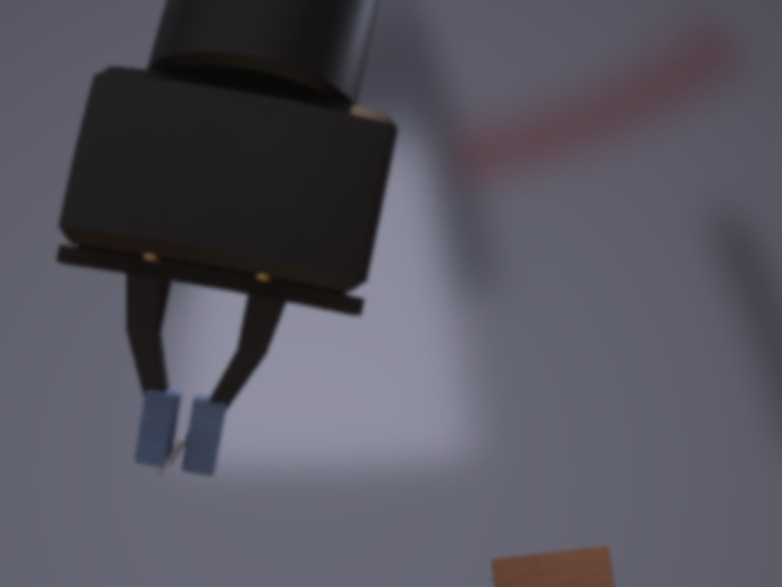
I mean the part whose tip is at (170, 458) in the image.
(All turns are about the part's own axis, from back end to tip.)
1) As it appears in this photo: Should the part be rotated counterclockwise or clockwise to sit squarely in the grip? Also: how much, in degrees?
23° counterclockwise
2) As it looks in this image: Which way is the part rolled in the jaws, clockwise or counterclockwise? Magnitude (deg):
23° clockwise
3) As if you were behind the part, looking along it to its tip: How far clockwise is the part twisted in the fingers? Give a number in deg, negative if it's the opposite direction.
-23
